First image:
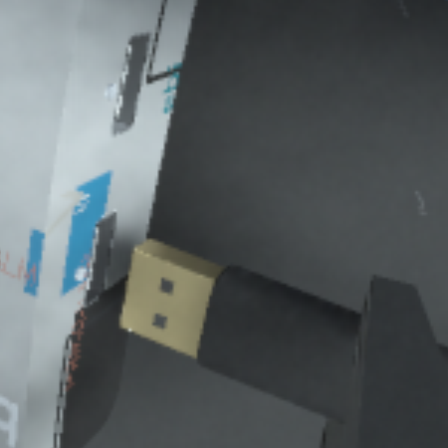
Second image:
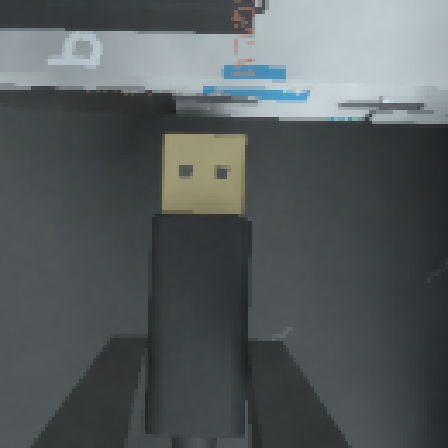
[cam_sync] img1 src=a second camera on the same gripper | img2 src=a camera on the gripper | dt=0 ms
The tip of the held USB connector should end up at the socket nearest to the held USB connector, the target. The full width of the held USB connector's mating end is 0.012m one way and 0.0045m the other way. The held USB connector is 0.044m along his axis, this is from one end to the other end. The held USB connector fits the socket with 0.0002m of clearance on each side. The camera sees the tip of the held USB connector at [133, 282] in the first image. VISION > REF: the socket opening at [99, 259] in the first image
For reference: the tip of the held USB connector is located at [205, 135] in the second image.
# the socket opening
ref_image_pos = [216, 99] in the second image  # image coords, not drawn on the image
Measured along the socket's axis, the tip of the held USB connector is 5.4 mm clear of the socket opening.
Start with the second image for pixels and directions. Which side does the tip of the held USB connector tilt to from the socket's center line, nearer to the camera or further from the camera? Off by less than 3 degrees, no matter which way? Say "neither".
neither
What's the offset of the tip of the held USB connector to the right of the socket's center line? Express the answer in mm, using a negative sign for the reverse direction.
-1
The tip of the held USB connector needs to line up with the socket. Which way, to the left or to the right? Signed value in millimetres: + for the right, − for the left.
1
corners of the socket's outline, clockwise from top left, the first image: [97, 223], [115, 212], [102, 292], [84, 305]
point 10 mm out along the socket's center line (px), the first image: [164, 285]
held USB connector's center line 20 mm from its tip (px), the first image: [269, 336]
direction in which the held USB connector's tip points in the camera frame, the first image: [-0.93, -0.36, 0.10]
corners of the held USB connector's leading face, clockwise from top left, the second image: [164, 131], [245, 134], [244, 138], [165, 136]
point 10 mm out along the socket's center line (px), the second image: [213, 165]
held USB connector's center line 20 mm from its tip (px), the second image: [200, 269]
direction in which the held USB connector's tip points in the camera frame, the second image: [0.04, -0.99, 0.10]
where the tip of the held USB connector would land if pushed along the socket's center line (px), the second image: [206, 99]
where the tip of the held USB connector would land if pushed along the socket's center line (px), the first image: [99, 268]
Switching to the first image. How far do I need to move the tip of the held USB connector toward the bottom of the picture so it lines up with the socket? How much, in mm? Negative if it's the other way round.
-1
